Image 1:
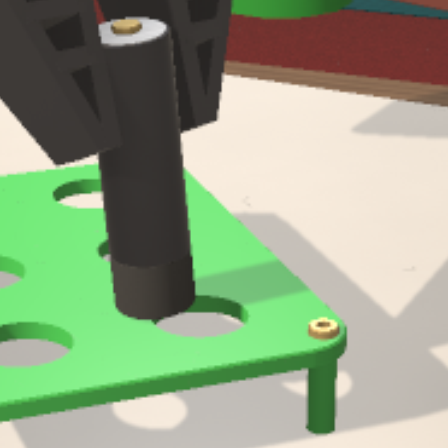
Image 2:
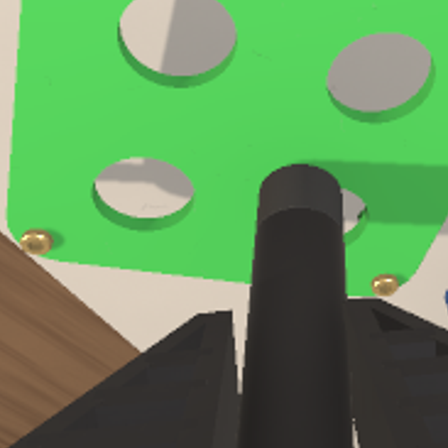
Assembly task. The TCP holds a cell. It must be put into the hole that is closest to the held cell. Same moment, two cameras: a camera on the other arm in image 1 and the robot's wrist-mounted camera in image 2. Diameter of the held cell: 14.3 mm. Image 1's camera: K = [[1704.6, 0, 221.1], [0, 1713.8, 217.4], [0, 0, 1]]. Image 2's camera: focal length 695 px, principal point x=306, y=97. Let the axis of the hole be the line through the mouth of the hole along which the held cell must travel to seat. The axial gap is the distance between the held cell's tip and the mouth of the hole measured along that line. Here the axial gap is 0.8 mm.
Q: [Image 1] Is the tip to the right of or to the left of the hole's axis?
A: Left
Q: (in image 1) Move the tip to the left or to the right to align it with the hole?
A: Right
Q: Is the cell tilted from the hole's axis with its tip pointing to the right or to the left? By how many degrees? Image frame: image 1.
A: Right, 5 deg
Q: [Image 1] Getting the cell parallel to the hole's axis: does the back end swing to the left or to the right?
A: Right
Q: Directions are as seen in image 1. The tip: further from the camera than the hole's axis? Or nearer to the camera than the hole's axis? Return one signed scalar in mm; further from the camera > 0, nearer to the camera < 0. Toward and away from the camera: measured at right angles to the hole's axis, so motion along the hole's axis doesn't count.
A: 4
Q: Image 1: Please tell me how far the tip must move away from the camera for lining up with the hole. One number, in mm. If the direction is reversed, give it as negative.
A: -4
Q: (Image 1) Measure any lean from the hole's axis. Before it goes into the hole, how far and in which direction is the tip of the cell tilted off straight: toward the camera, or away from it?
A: 3° away from the camera
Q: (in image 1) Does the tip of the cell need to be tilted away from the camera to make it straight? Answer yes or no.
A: no
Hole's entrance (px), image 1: x=199, y=315
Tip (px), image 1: x=155, y=301
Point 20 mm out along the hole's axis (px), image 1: x=199, y=208
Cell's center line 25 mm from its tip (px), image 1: x=141, y=171
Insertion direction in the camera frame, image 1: [0.00, 0.93, 0.37]
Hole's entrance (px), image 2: x=321, y=221
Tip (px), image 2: x=300, y=193
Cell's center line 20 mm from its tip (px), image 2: x=298, y=287
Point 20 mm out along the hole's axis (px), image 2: x=335, y=314
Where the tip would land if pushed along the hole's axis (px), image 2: x=300, y=190
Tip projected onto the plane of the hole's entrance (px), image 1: x=155, y=306
